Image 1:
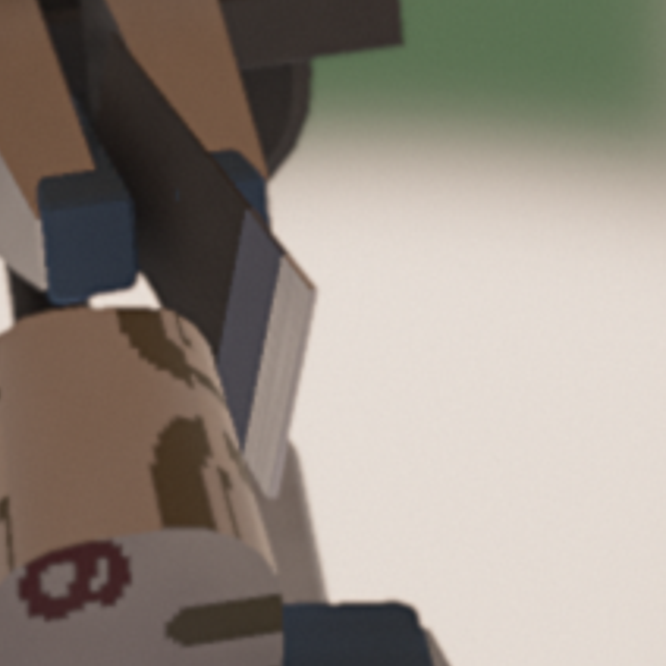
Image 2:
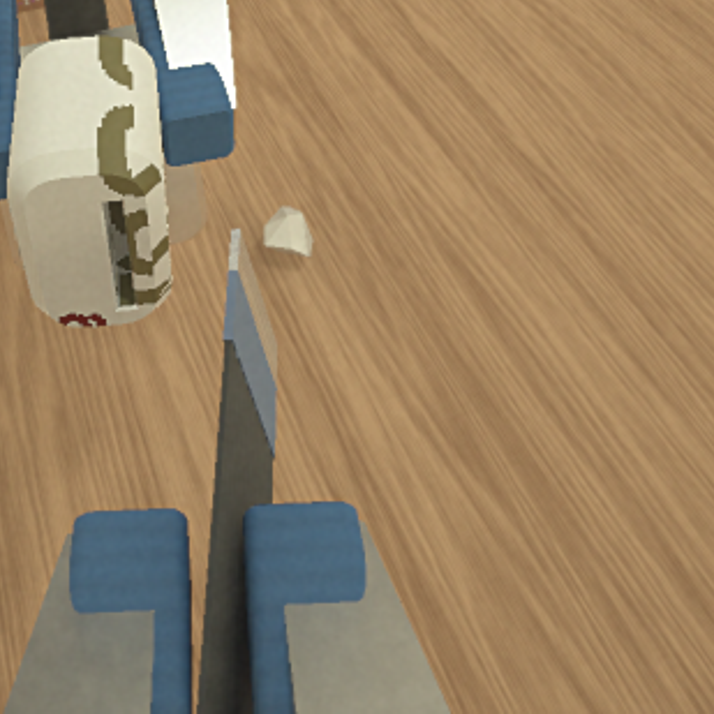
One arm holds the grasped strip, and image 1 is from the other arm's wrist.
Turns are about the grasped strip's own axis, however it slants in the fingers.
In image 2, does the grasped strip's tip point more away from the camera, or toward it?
away

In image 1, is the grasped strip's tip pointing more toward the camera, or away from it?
toward

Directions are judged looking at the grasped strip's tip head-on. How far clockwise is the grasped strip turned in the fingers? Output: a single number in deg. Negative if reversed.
12.0

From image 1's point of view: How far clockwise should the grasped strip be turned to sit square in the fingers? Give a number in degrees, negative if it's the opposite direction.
-12.0

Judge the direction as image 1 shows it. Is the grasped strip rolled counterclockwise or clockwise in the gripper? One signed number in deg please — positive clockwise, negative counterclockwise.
12.0

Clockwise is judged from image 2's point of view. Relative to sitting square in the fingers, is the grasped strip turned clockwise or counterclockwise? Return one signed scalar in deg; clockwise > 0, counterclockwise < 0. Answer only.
-12.0
